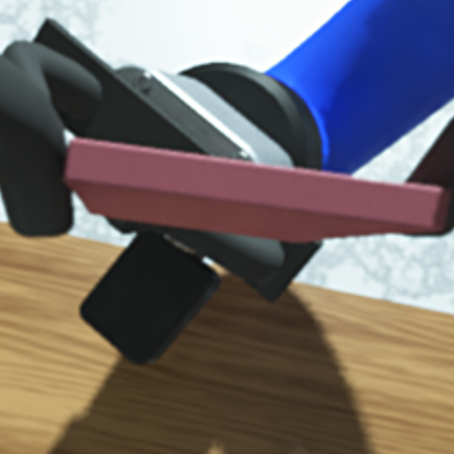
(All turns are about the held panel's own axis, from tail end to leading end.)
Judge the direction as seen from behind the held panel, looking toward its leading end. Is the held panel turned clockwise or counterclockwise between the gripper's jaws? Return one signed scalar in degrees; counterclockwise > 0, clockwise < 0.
-8

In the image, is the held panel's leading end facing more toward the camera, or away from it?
Away

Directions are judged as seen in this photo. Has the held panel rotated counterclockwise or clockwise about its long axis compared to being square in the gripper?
Clockwise

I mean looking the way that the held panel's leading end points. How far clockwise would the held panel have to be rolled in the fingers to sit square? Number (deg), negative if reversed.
-8

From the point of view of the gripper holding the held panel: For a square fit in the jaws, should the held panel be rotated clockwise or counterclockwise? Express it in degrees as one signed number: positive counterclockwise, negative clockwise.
8
